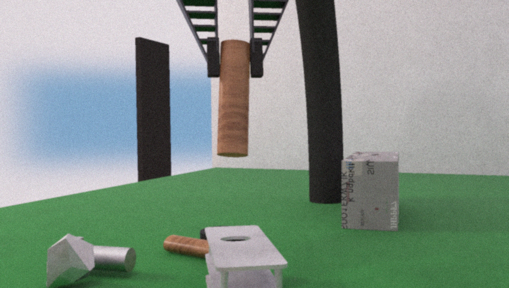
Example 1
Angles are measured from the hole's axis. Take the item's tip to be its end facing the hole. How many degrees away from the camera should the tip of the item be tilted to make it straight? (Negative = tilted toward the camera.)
16°
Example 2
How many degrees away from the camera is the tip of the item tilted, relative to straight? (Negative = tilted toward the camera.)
-16°
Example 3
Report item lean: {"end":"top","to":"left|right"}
{"end":"top","to":"right"}
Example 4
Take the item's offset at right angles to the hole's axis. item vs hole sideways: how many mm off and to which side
1.9 mm, left
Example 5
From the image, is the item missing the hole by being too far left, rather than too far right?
Yes
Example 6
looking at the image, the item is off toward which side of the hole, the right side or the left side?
the left side
